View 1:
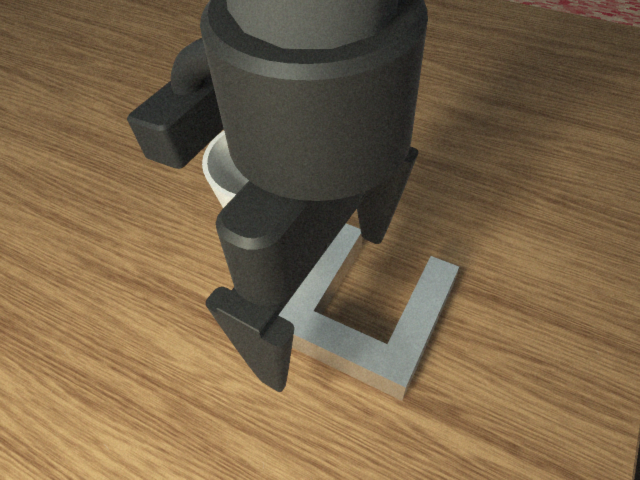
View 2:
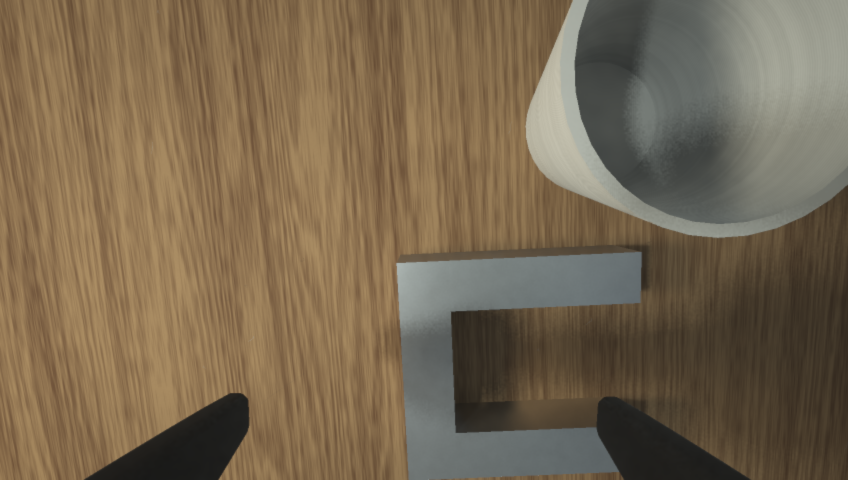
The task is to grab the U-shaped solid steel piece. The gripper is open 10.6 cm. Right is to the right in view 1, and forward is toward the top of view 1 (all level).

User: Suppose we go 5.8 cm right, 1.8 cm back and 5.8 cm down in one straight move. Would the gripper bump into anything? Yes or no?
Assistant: Yes
